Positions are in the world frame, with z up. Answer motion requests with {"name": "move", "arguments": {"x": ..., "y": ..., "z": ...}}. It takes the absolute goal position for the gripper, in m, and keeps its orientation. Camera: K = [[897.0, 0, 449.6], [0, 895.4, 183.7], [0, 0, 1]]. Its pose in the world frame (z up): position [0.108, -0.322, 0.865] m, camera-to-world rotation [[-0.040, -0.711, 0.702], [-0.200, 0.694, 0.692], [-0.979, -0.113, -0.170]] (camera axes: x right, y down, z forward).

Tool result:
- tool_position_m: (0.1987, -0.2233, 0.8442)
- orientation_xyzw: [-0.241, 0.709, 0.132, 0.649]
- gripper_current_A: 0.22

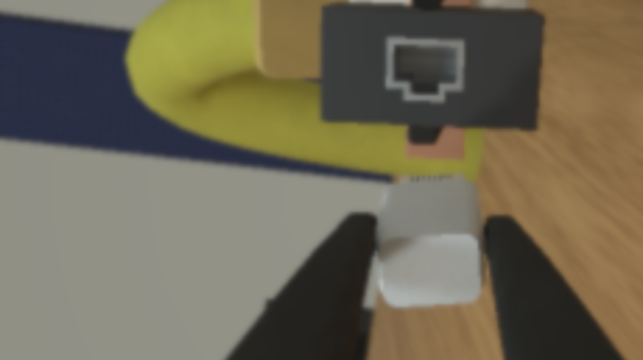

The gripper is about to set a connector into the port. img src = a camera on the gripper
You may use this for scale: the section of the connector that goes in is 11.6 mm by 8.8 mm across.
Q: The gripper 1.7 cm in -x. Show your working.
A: Now at (0.1987, -0.2233, 0.8442)
Move by (-0.0170, 0.0000, 0.0000)
x: 0.1987 - 0.0170 = 0.1817
y: -0.2233 + 0.0000 = -0.2233
z: 0.8442 + 0.0000 = 0.8442
=> {"name": "move", "arguments": {"x": 0.1817, "y": -0.2233, "z": 0.8442}}
